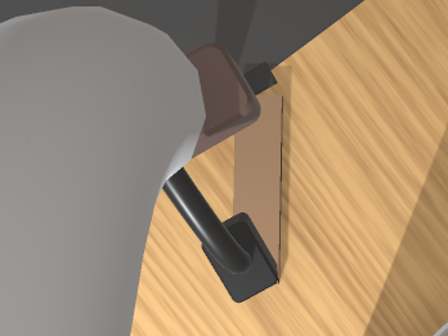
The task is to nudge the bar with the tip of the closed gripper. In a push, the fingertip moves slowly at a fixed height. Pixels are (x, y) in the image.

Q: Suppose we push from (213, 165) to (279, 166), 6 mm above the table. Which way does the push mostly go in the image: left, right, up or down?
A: right

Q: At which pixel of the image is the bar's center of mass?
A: (257, 188)

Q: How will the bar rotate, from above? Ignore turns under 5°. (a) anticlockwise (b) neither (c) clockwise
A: c
